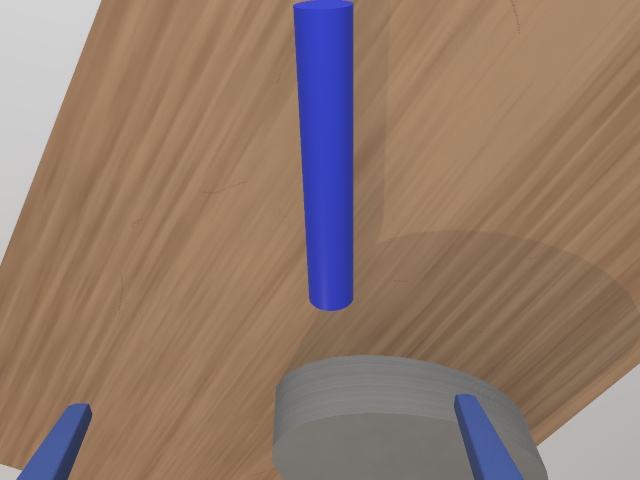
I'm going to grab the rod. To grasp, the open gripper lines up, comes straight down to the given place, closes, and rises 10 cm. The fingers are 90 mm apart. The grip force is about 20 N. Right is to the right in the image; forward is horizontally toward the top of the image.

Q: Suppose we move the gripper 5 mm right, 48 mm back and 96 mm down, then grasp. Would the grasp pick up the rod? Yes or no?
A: No

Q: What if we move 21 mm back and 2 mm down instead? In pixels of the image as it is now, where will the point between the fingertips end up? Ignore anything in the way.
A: (277, 454)

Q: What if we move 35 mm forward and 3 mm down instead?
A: (267, 281)
